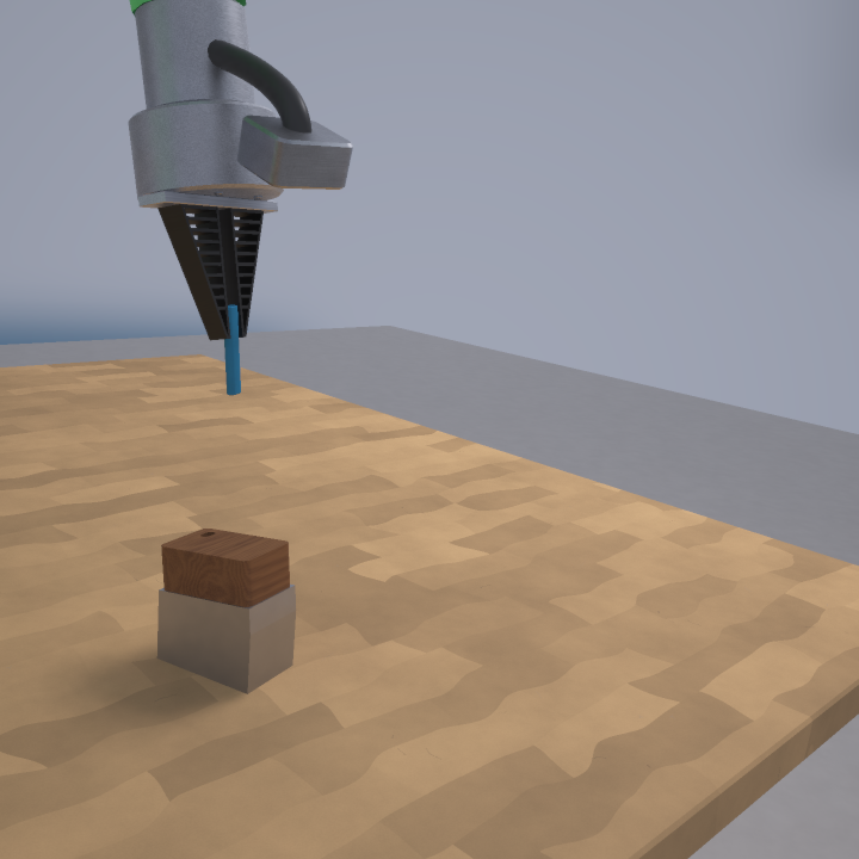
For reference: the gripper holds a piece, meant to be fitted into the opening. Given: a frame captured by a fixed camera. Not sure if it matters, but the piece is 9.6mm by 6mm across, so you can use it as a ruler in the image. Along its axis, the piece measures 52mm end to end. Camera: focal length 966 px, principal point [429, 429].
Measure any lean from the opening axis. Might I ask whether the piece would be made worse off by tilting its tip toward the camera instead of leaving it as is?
No

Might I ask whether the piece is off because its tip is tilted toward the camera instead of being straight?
No

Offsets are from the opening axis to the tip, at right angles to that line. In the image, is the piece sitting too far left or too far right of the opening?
Right
